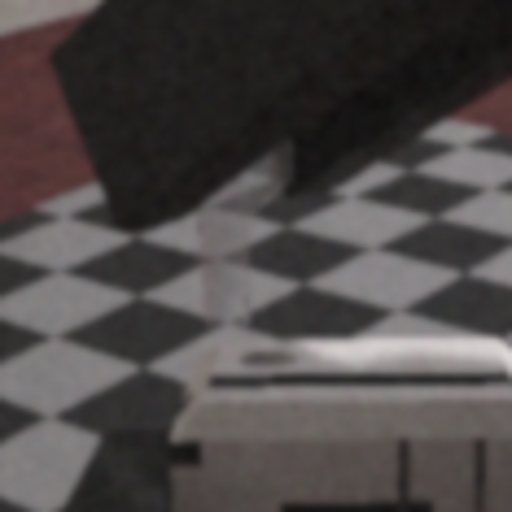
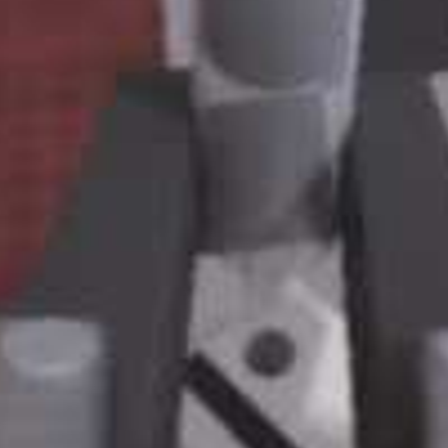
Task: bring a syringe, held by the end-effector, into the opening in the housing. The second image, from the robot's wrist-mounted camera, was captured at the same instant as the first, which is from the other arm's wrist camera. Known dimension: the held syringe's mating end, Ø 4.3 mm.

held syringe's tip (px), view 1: [227, 324]
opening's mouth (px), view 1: [267, 359]
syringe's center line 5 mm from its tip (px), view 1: [225, 263]
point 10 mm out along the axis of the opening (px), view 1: [264, 234]
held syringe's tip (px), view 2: [268, 295]
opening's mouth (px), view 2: [269, 353]
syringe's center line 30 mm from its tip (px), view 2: [273, 76]
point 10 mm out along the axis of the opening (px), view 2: [270, 293]
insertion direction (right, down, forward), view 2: [-0.08, 0.60, 0.80]
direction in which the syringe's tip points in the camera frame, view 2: [-0.08, 0.60, 0.80]
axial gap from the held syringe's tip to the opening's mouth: 2.1 mm
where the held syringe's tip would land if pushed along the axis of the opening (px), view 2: [268, 307]
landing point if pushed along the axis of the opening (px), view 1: [227, 349]
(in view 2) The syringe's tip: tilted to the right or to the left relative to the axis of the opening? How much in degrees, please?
0°
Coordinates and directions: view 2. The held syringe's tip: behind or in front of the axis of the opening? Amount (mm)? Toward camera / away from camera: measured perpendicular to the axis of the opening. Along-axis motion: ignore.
behind, 4.4 mm
